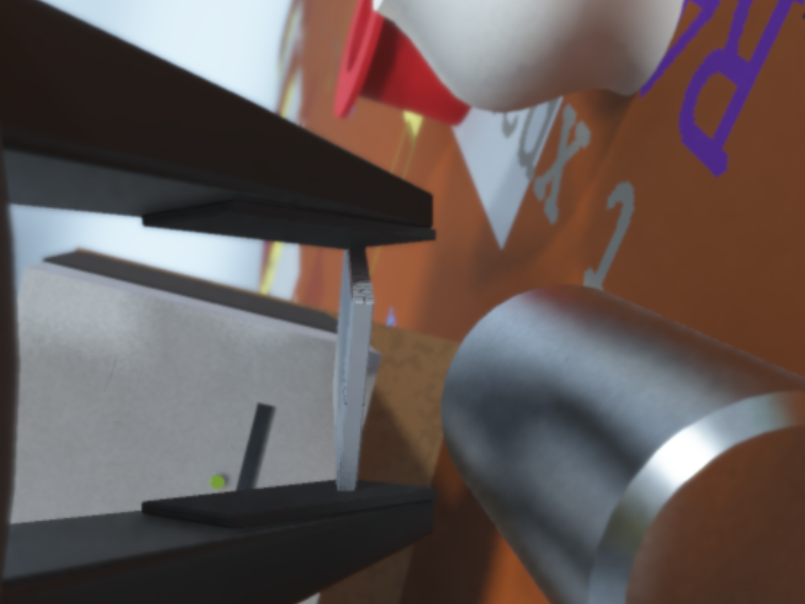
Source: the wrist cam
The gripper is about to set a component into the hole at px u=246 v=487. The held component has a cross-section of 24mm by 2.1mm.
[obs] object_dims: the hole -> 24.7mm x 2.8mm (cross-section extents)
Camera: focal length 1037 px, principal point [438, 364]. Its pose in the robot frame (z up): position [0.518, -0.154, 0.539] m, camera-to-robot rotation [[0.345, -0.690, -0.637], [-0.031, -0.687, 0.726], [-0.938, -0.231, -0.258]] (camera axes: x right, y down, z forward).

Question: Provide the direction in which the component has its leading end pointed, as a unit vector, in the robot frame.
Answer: [-0.36, 0.93, -0.05]
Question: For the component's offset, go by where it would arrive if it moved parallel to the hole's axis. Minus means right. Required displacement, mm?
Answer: 14.2 mm
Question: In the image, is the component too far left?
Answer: No
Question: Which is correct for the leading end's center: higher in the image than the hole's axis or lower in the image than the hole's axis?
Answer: Higher
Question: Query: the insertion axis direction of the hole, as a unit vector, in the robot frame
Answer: [-0.60, 0.80, 0.00]
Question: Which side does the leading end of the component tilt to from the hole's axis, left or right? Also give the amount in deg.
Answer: Right, 7°
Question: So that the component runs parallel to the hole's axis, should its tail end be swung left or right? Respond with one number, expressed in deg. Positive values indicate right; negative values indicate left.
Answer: 7
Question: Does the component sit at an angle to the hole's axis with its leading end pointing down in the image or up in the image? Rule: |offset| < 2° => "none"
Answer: Up
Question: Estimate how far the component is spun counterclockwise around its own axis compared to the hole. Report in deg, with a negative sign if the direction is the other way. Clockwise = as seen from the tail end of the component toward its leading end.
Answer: 11
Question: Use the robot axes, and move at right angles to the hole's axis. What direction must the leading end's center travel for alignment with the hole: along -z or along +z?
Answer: +z
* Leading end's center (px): [346, 307]
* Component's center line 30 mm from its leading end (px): [354, 397]
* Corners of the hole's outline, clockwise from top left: [257, 402], [276, 406], [235, 571], [216, 567]
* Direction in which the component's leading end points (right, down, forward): [-0.11, -0.38, 0.92]
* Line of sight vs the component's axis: 20°
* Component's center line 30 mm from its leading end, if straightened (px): [386, 328]
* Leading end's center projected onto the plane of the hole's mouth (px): [342, 305]
